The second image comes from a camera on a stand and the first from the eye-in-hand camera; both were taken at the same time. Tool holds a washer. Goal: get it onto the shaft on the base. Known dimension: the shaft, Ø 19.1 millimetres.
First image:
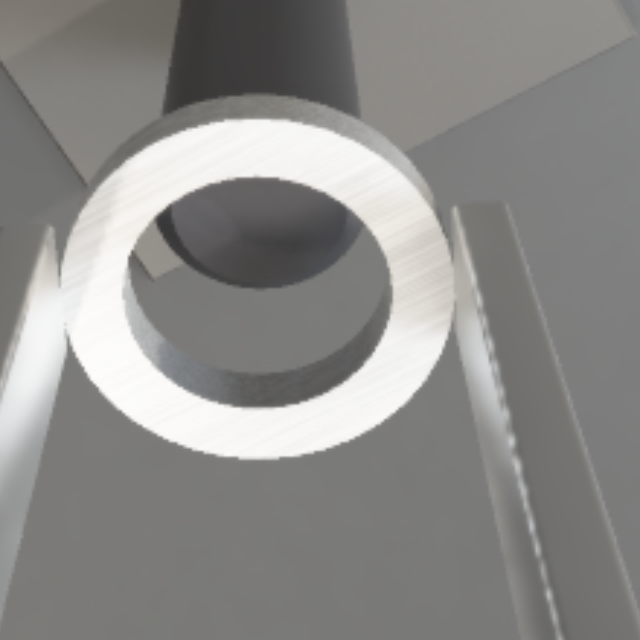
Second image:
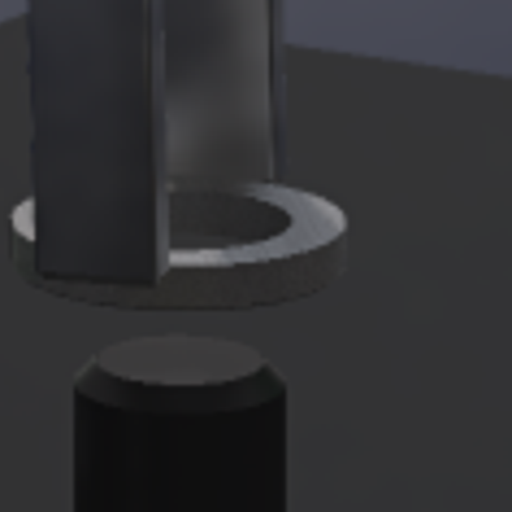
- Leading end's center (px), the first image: (258, 264)
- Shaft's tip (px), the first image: (259, 206)
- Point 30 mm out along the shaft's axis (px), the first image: (254, 463)
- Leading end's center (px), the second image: (178, 265)
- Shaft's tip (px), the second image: (180, 359)
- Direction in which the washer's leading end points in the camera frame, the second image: [0.00, 1.00, 0.08]
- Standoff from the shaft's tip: 9 mm
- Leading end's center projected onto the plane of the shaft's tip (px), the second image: (178, 359)
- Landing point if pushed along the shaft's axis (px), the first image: (259, 205)
